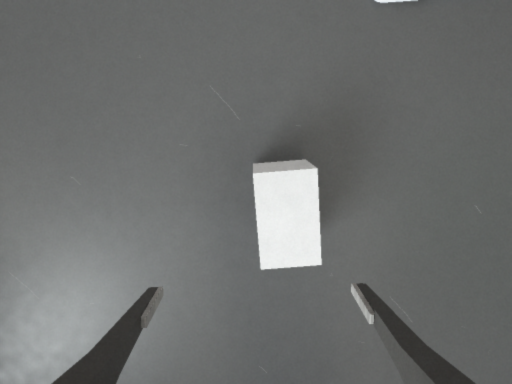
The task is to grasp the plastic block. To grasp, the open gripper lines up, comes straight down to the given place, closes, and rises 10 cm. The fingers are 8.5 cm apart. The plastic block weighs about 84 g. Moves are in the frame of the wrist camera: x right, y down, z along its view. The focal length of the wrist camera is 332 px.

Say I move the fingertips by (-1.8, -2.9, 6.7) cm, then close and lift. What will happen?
A finger hits the plastic block on the way in.

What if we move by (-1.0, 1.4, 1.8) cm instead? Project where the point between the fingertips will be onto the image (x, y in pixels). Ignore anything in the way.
(236, 305)

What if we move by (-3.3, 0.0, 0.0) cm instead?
(185, 288)

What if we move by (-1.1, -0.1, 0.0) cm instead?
(232, 286)

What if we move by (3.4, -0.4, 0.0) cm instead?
(332, 279)

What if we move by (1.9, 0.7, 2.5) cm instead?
(293, 288)
